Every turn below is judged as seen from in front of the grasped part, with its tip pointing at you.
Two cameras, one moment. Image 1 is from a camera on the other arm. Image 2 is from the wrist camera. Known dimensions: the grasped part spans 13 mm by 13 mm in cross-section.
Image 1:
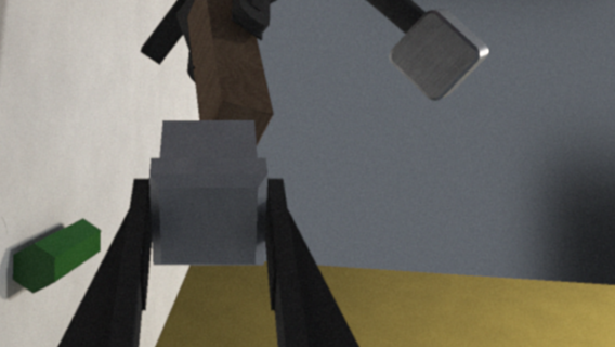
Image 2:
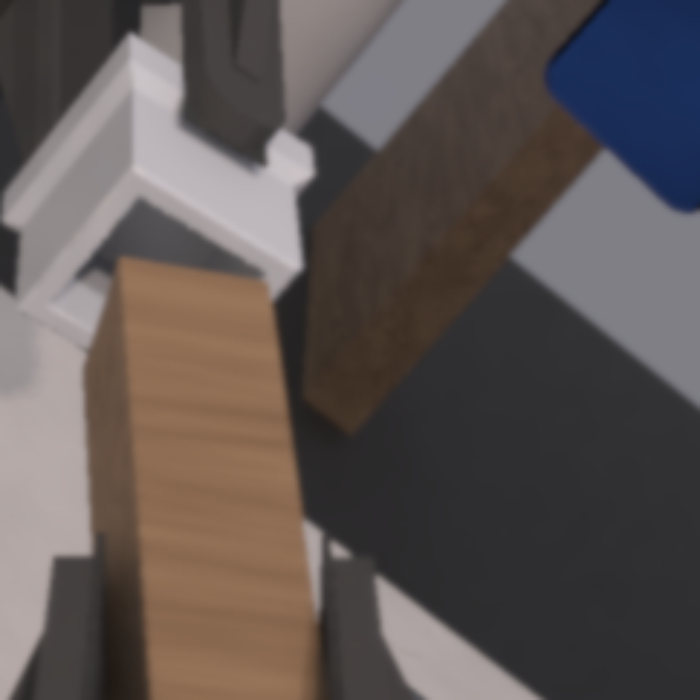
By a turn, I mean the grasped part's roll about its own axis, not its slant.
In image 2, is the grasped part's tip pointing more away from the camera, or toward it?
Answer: Away
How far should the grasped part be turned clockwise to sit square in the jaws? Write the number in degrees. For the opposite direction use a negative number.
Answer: 15.7
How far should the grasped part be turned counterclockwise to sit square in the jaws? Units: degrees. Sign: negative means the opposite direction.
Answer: -15.7
